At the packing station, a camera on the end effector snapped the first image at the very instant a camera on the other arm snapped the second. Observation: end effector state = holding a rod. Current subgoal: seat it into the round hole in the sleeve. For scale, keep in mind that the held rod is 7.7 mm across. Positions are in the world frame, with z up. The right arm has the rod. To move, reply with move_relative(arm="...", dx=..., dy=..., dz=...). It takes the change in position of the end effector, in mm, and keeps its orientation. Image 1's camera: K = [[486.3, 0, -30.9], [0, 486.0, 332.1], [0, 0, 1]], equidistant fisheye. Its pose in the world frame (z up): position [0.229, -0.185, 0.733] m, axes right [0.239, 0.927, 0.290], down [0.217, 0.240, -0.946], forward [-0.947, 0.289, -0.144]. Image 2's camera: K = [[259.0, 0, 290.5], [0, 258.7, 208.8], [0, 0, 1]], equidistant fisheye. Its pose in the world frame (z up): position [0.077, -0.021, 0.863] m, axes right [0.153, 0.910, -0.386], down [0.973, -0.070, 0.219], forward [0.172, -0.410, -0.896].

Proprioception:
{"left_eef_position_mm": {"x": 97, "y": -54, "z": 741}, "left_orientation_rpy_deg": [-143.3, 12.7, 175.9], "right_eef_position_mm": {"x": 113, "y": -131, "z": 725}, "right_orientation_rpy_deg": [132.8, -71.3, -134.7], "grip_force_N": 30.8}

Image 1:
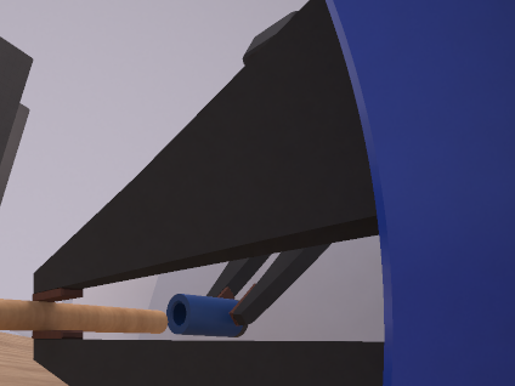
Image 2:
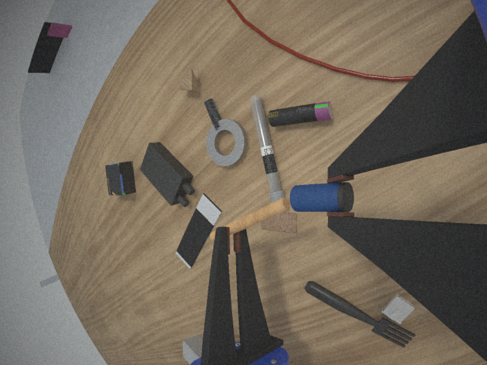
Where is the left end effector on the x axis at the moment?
97 mm
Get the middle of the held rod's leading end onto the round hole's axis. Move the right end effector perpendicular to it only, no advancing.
move_relative(arm="right", dx=-3, dy=0, dz=3)
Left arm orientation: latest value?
[-143.3, 12.7, 175.9]
